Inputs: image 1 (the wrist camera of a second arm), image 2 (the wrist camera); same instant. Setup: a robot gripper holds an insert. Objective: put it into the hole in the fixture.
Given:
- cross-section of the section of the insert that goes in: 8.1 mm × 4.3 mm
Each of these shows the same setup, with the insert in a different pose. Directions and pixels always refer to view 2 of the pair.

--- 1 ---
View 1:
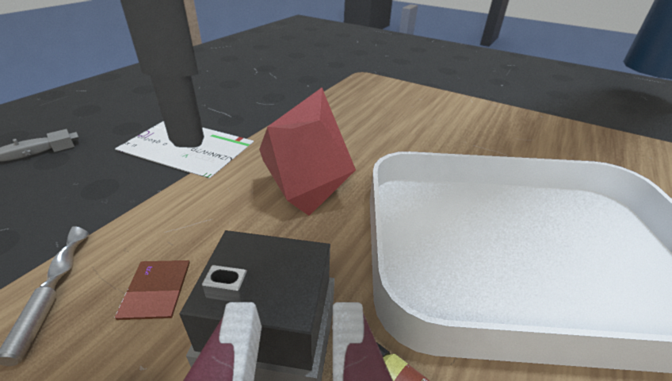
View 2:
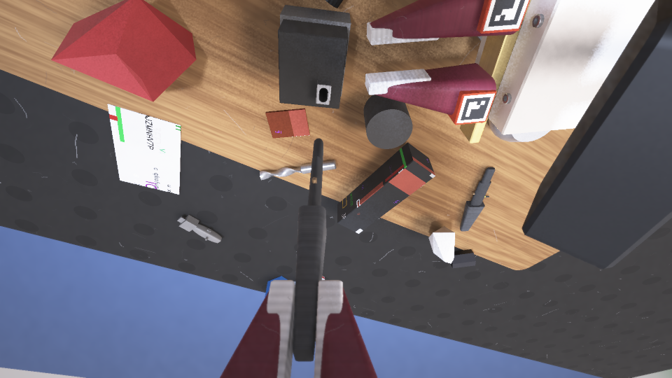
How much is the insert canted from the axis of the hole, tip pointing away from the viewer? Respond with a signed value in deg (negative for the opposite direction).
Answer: 0

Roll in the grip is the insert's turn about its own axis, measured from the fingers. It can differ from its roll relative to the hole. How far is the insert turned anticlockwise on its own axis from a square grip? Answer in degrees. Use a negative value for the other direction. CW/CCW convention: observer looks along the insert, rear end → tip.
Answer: 0

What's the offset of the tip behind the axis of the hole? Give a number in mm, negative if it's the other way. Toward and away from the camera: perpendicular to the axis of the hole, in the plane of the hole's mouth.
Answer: 1.3

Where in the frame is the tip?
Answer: (318, 144)

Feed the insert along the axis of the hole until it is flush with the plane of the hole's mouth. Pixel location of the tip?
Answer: (322, 97)

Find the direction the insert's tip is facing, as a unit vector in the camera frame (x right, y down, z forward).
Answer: [0.00, -0.69, 0.73]

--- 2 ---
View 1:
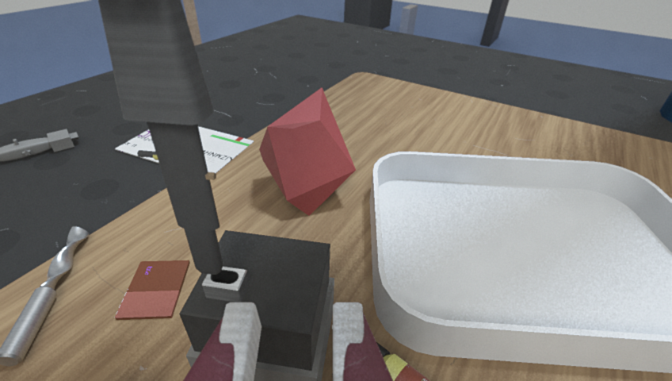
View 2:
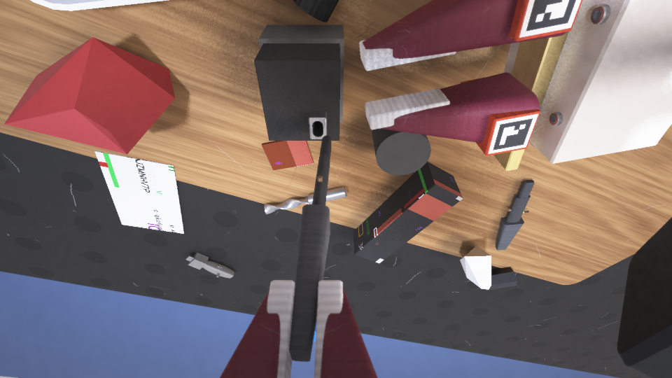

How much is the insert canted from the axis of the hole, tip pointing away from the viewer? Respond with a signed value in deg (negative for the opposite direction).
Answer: -2

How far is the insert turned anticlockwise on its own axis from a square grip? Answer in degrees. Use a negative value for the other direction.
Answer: 0

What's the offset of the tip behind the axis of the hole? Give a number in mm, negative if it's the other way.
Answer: 0.7

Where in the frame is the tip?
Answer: (327, 141)

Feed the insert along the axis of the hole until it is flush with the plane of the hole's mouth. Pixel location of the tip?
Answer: (327, 131)

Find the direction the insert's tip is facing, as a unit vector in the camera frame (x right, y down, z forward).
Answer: [0.05, -0.70, 0.71]
